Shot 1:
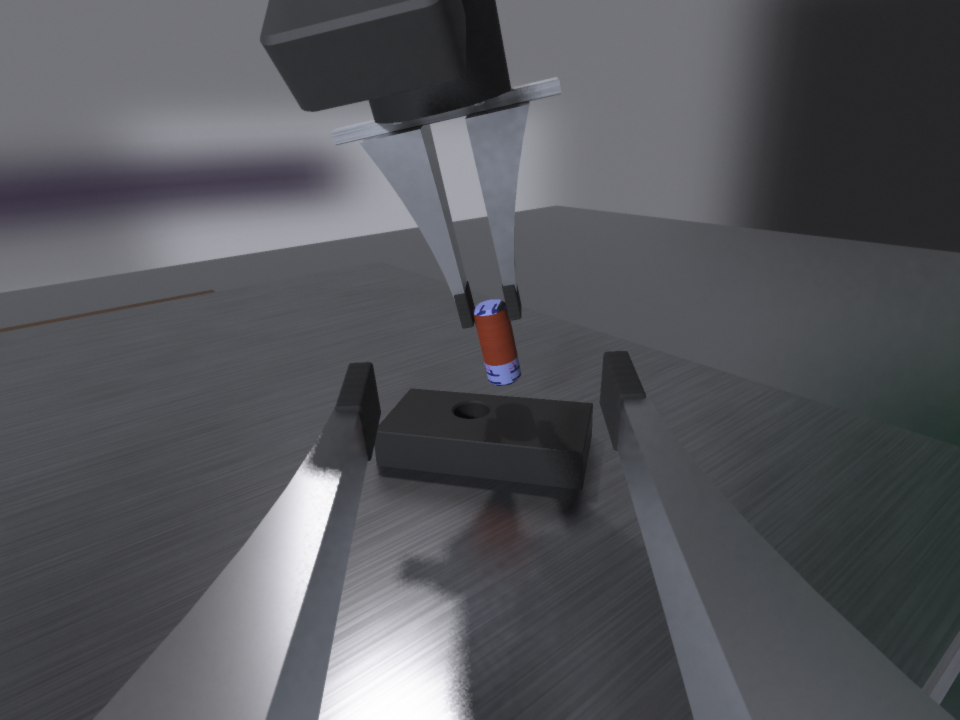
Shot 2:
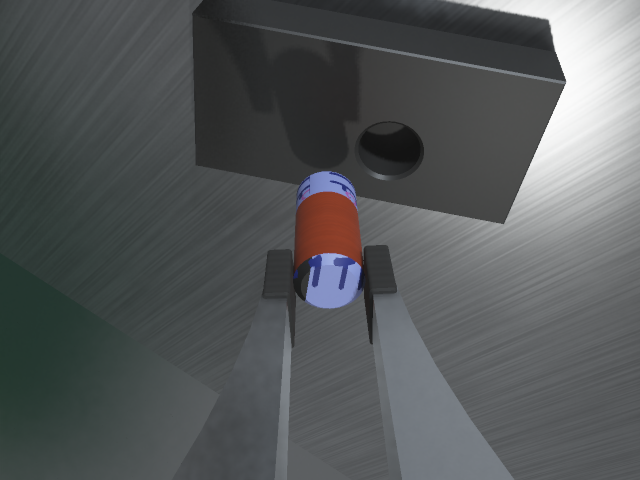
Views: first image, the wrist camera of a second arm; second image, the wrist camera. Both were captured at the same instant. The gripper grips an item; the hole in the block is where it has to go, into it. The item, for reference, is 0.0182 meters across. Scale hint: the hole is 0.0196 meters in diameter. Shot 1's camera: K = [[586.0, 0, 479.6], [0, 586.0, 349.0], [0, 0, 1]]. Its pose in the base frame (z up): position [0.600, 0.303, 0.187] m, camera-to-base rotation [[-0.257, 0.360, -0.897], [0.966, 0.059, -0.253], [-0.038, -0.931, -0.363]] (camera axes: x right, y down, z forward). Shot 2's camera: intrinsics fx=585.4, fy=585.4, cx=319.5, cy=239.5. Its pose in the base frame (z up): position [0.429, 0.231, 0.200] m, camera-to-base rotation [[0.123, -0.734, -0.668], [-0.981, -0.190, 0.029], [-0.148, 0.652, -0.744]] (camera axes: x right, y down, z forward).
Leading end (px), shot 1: [505, 379]
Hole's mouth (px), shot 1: [471, 409]
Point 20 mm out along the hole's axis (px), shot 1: [470, 375]
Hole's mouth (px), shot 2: [388, 152]
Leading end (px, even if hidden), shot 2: [326, 193]
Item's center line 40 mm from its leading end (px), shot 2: [329, 277]
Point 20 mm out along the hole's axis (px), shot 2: [384, 189]
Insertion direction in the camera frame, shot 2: [0.15, -0.65, 0.74]
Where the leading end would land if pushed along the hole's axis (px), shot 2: [332, 167]
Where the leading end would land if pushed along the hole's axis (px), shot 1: [506, 403]
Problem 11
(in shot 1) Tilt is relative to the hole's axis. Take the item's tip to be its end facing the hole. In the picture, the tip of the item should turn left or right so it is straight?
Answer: left
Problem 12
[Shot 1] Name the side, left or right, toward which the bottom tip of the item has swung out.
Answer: right
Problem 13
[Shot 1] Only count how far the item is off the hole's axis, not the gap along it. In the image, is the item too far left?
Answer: No
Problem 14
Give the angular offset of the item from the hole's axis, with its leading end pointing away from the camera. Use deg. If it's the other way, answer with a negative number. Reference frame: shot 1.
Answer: 4
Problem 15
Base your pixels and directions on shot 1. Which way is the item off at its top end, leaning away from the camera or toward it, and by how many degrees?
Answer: Toward the camera, 4°
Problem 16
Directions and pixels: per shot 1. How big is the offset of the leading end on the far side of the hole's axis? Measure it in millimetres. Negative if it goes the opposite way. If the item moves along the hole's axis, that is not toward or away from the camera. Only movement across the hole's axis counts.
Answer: 5
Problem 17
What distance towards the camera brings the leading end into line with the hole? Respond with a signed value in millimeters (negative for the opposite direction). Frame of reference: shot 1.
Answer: 5
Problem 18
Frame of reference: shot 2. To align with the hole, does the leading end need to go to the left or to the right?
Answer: Right
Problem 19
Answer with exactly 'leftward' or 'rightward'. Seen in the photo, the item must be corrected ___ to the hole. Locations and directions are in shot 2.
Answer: rightward
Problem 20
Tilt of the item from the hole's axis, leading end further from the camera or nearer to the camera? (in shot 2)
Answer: Further
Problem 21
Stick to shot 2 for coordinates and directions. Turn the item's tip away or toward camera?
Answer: toward
